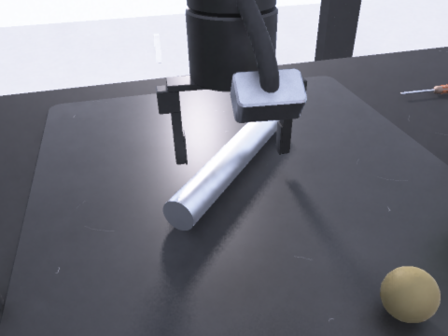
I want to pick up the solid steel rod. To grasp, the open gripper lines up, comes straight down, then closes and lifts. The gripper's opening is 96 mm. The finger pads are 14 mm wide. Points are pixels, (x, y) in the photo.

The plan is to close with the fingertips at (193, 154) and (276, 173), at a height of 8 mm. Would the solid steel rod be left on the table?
No.
